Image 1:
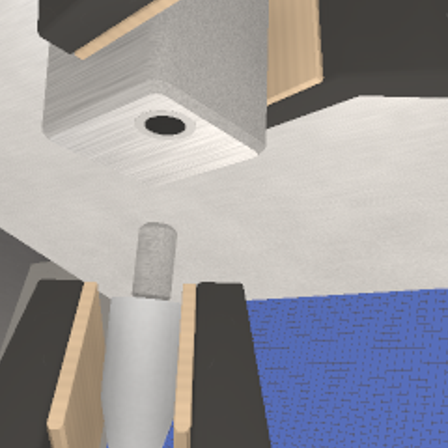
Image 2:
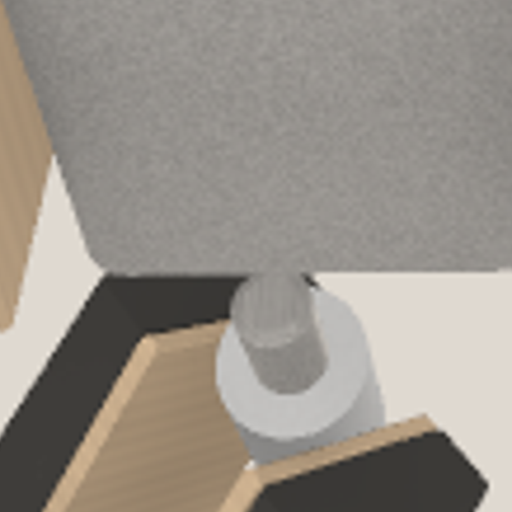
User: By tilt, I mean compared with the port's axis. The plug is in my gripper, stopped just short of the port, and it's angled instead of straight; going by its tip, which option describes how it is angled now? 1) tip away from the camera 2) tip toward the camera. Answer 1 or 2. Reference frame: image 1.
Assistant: 2

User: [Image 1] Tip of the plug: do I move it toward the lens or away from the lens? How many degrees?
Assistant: Away from the lens, 6°

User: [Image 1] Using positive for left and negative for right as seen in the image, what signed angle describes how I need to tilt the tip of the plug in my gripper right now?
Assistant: 3°
